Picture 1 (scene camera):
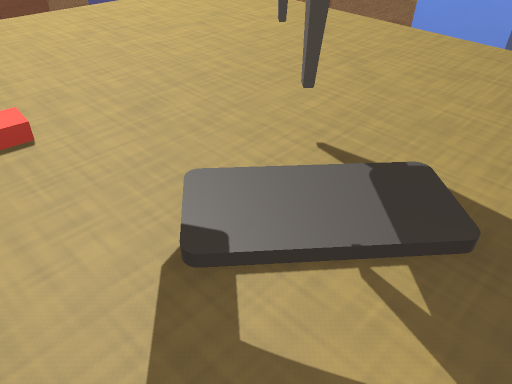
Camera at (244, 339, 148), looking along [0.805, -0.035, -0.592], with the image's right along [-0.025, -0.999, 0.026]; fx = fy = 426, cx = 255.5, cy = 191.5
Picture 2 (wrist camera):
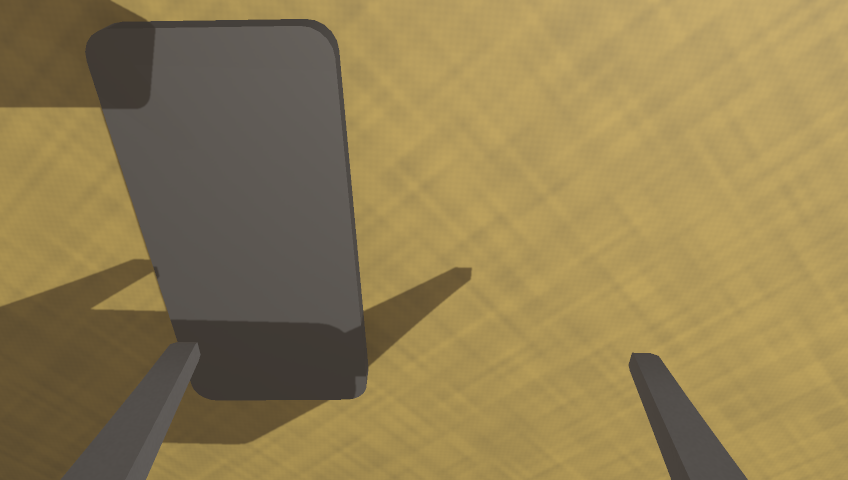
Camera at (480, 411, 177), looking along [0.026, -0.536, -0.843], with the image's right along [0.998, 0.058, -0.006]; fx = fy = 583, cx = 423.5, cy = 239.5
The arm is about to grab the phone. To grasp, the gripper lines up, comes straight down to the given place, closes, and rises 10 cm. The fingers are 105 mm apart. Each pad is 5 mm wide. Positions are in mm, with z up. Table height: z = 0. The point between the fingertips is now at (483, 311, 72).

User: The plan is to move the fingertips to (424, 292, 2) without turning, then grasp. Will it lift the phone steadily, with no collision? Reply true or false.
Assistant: true

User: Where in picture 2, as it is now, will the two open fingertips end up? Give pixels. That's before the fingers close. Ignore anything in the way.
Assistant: (107, 244) and (399, 251)

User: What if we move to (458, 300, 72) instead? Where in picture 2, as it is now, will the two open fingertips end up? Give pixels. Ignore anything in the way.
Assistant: (108, 377) and (523, 387)

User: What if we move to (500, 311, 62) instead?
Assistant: (279, 323) and (684, 333)

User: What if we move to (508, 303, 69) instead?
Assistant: (308, 368) and (715, 377)

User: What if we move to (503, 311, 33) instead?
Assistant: (310, 261) and (658, 269)

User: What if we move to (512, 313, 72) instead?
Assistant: (317, 349) and (748, 360)

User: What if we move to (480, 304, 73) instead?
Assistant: (191, 371) and (612, 381)
